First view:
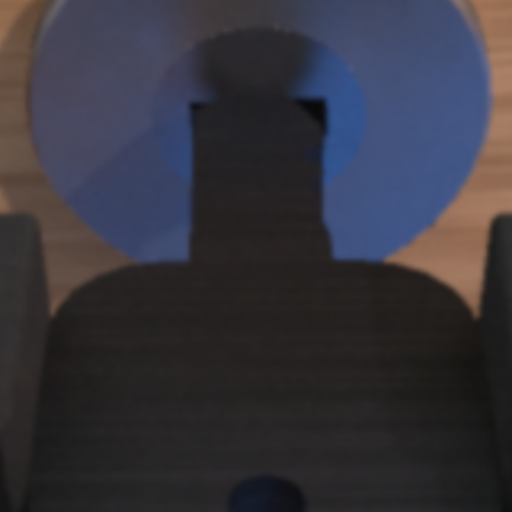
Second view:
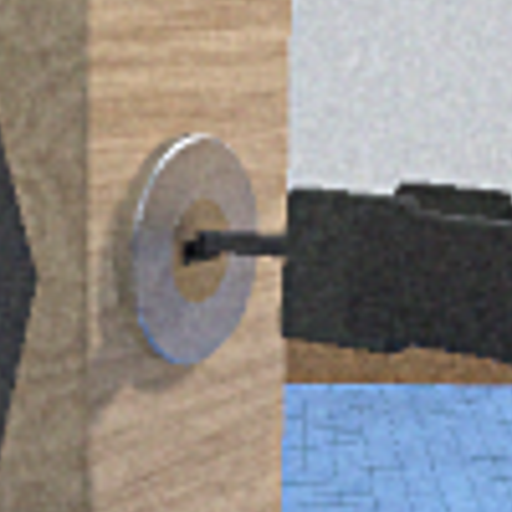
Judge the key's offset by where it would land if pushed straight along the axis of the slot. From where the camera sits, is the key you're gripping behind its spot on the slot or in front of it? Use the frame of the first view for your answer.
In front
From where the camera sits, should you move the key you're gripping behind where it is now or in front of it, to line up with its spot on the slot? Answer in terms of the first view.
Behind
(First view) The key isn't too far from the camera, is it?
No, it isn't.
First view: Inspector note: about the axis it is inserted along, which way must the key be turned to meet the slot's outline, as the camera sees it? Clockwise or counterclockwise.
counterclockwise
